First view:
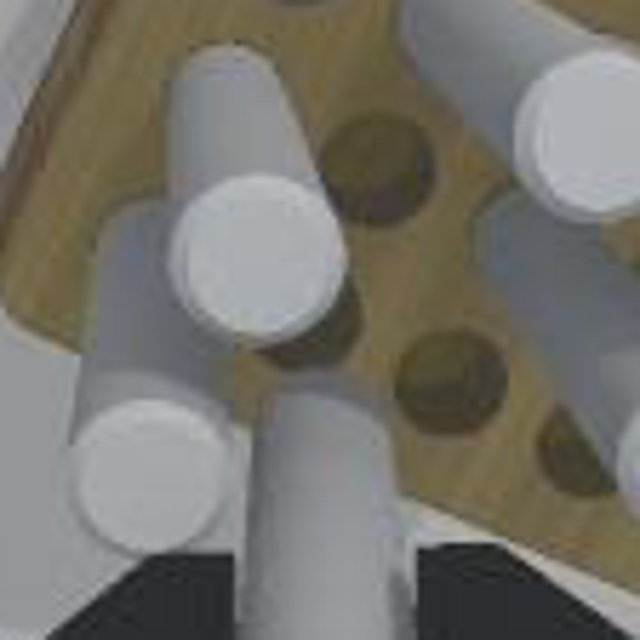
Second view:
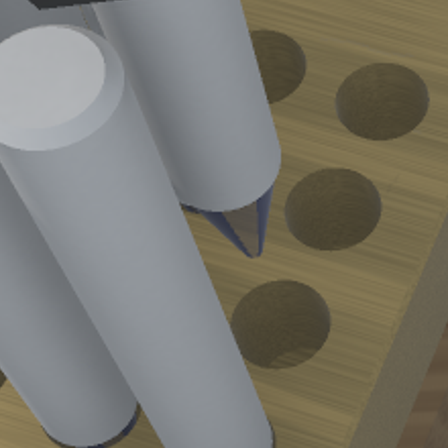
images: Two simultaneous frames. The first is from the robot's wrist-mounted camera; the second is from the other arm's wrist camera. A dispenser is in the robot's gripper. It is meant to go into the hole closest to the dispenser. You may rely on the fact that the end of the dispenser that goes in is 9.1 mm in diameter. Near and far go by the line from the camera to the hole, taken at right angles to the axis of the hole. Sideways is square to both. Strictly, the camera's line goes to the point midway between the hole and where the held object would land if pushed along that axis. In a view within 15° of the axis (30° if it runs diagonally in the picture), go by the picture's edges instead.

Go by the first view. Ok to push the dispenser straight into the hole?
Not yet. Swing the dispenser's back end 4° right, pivoting on its tip. Then slide it straight in.
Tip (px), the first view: [318, 363]
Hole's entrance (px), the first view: [304, 318]
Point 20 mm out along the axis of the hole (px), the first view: [322, 384]
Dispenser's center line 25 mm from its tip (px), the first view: [322, 470]
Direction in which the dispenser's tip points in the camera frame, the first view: [0.03, -0.18, 0.98]
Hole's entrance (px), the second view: [280, 324]
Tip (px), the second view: [253, 249]
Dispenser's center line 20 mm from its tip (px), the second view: [215, 140]
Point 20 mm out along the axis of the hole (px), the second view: [245, 222]
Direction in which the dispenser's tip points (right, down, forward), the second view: [-0.01, 0.35, 0.94]
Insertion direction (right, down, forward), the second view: [0.02, 0.41, 0.91]
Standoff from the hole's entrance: 15 mm
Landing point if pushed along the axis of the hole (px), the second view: [278, 323]
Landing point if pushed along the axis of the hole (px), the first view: [305, 316]

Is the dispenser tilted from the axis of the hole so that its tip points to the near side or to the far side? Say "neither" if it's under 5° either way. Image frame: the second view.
neither

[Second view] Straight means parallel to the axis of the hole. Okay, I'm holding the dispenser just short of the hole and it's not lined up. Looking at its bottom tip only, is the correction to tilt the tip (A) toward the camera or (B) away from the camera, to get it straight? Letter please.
A
